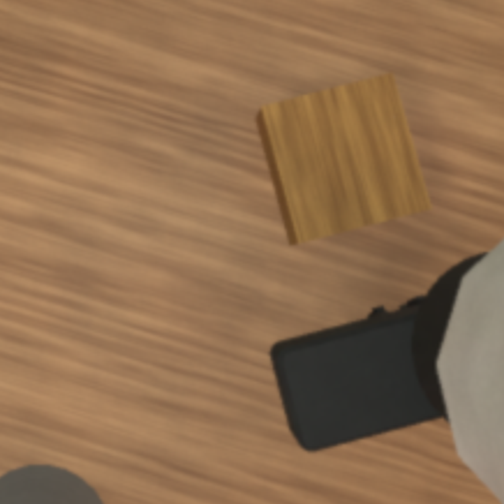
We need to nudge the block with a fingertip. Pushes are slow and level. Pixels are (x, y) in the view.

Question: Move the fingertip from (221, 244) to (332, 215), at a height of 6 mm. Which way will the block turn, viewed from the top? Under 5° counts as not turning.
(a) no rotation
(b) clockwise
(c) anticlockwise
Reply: c
